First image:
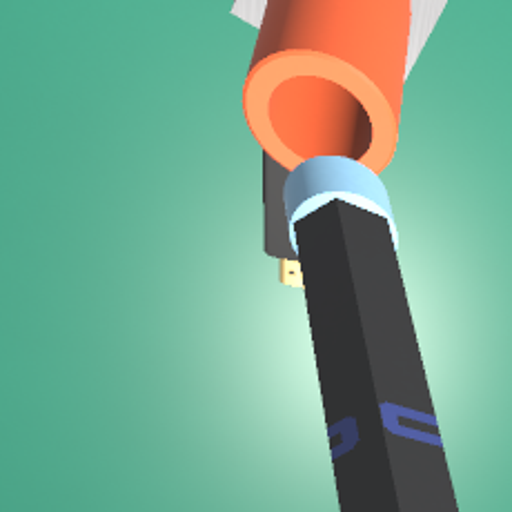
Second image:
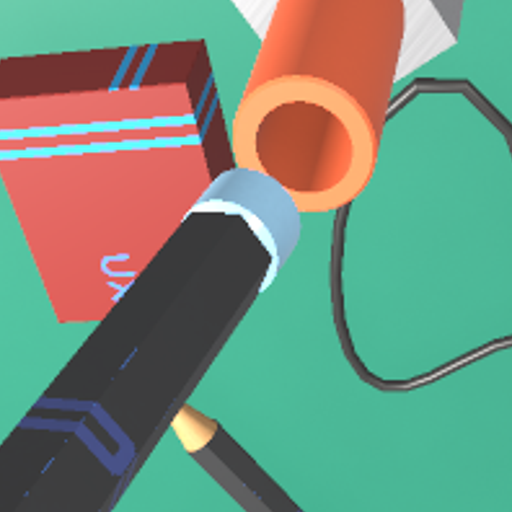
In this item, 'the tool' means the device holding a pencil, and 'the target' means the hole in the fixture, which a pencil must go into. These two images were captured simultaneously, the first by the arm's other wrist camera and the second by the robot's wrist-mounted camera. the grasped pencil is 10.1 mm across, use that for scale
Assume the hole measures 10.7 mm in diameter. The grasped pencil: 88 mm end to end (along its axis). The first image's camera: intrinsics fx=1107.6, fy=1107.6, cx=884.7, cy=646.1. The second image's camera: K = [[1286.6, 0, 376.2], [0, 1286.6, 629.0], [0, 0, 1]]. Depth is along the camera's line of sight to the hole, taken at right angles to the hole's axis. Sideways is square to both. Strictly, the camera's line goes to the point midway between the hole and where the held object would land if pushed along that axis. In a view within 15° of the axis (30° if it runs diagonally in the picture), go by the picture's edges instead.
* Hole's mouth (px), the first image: (321, 122)
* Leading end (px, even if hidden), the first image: (336, 195)
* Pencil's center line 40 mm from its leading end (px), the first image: (387, 447)
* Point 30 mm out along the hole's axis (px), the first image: (290, 282)
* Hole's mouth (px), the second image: (304, 148)
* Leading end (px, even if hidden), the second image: (256, 212)
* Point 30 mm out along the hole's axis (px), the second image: (255, 314)
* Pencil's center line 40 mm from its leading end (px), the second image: (81, 448)
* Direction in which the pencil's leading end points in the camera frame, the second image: [0.29, -0.69, 0.67]
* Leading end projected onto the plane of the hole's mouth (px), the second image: (279, 138)
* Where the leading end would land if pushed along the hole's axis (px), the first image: (348, 124)
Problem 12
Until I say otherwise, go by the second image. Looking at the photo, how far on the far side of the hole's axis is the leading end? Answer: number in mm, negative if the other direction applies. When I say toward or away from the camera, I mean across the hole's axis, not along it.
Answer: 0
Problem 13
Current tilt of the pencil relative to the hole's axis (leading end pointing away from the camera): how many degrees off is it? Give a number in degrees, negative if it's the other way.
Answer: 0
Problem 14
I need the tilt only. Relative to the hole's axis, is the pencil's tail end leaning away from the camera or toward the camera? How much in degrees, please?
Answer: 0°
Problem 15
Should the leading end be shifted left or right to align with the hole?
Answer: Right
